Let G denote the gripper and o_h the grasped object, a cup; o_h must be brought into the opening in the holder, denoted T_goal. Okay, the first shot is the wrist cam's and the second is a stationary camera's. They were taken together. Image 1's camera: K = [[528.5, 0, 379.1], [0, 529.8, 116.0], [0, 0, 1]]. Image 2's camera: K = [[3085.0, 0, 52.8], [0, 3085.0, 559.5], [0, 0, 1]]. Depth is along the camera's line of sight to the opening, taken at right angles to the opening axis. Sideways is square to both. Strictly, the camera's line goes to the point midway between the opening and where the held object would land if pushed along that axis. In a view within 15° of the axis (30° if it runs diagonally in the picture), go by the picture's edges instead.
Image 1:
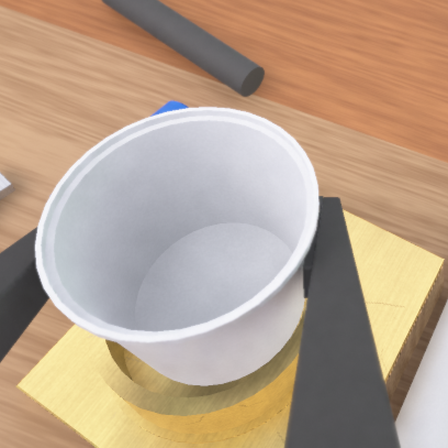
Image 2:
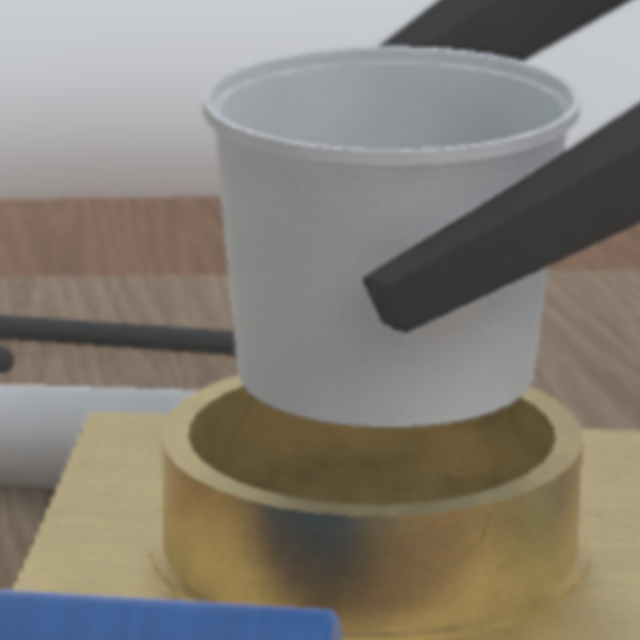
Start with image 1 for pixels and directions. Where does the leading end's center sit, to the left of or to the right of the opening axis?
Right
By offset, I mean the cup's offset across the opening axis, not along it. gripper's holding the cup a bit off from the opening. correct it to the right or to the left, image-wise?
to the left
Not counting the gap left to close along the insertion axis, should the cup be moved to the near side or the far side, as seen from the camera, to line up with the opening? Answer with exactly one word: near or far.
far
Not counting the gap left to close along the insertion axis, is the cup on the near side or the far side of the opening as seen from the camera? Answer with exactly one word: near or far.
near
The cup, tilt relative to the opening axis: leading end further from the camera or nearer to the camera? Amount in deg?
0 degrees
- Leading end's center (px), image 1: [221, 294]
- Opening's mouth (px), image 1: [209, 289]
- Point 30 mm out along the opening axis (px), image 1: [185, 235]
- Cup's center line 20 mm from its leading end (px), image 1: [206, 259]
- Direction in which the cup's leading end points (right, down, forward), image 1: [-0.04, 0.68, 0.74]
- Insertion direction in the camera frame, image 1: [-0.05, 0.68, 0.73]
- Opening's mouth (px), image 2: [370, 432]
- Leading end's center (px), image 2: [385, 371]
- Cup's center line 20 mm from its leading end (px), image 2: [387, 248]
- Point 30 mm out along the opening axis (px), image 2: [373, 245]
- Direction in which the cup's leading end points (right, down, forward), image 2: [0.03, 0.91, 0.41]
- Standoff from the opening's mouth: 7.2 mm
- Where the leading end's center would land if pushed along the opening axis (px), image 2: [384, 415]
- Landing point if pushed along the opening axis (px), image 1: [225, 306]
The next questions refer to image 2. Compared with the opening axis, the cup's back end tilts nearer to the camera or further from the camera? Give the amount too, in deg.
0 degrees
